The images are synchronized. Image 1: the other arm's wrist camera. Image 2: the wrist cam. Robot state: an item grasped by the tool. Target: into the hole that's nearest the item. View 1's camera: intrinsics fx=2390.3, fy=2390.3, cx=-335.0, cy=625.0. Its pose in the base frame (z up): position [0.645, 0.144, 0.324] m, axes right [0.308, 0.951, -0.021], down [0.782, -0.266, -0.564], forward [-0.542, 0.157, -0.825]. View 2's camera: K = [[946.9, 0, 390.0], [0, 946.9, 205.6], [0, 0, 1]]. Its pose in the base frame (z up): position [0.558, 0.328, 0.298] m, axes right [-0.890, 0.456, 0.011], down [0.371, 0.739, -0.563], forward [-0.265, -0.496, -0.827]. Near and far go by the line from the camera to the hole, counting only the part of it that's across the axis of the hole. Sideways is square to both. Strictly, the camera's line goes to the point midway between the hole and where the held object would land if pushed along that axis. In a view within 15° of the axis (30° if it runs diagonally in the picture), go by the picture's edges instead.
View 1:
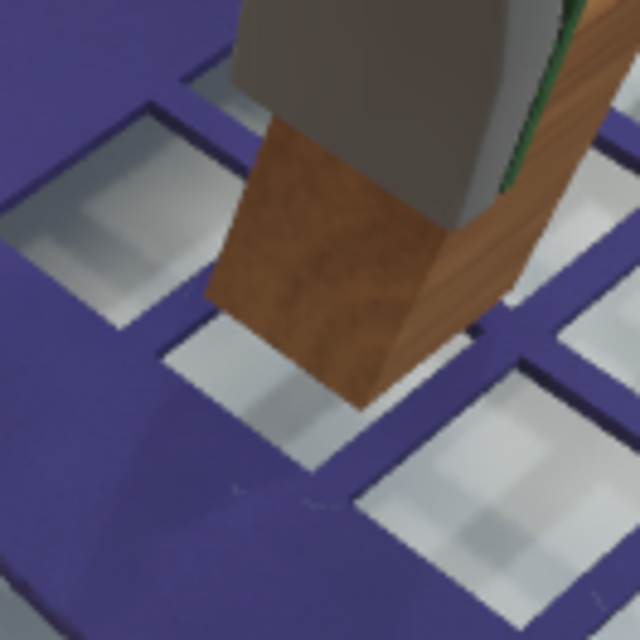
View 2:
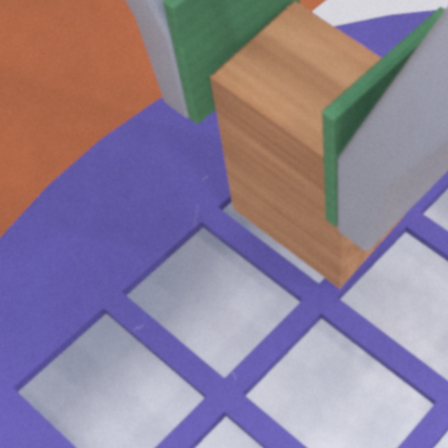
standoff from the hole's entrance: 0.30 cm
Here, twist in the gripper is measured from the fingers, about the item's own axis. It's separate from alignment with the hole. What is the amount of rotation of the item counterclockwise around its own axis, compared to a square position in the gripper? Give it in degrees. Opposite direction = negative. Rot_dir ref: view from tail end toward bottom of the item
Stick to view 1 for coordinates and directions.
2.1
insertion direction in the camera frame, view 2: [-0.01, 0.56, 0.83]
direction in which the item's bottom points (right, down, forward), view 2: [-0.06, 0.47, 0.88]
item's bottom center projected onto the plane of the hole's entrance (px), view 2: (319, 223)
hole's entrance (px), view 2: (302, 210)
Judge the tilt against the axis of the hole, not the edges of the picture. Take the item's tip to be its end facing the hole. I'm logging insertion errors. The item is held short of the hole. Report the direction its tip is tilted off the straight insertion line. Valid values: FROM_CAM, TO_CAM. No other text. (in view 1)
TO_CAM
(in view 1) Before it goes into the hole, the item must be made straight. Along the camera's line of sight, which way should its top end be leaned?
Toward the camera
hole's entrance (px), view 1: (319, 342)
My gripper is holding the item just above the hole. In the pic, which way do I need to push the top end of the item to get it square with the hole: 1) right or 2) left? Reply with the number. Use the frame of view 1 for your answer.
2
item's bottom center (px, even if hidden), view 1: (357, 296)
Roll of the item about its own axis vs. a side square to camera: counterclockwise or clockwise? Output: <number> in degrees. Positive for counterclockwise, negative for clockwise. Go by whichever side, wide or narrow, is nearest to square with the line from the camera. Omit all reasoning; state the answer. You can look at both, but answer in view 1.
-19.9
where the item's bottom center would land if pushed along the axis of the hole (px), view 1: (350, 319)
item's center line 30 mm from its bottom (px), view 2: (318, 115)
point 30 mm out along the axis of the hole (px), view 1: (397, 89)
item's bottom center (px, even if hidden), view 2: (319, 213)
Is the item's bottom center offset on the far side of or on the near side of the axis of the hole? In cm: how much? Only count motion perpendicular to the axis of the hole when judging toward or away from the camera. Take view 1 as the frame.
far side, 0.36 cm
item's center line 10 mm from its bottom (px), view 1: (395, 214)
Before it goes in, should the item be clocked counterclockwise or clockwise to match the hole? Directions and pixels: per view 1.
clockwise
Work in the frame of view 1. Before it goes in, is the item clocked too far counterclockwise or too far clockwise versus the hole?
counterclockwise
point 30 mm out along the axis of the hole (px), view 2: (289, 97)
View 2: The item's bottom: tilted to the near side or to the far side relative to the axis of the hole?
far side
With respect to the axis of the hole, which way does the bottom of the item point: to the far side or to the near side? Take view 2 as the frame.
far side
